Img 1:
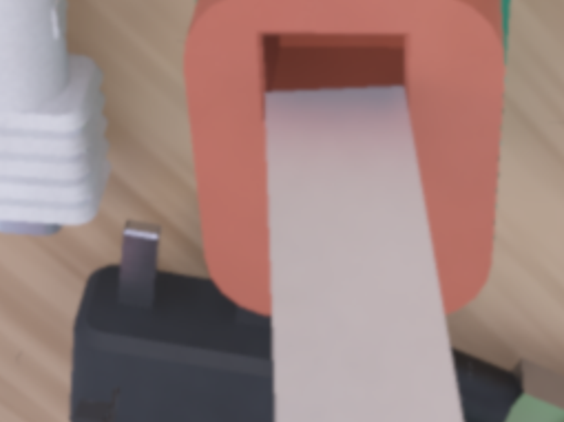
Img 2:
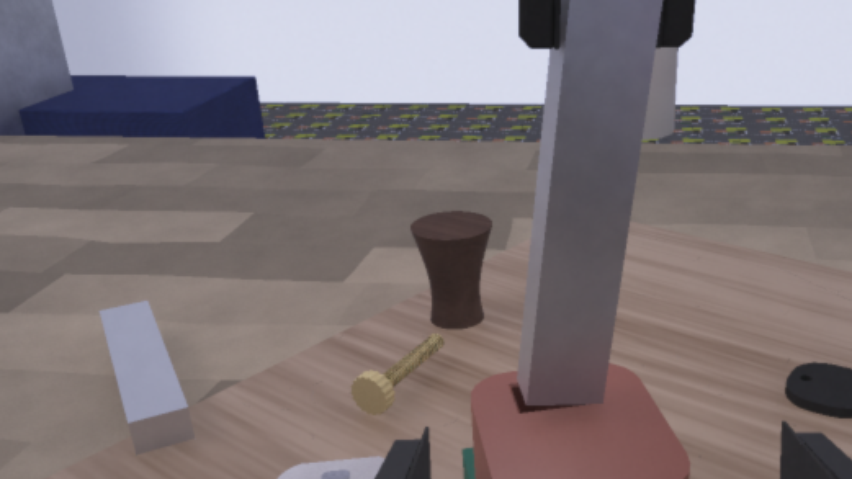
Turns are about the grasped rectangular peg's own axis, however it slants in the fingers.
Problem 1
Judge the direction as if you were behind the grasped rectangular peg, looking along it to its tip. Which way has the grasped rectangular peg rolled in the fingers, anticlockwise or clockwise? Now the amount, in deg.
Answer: anticlockwise, 4°
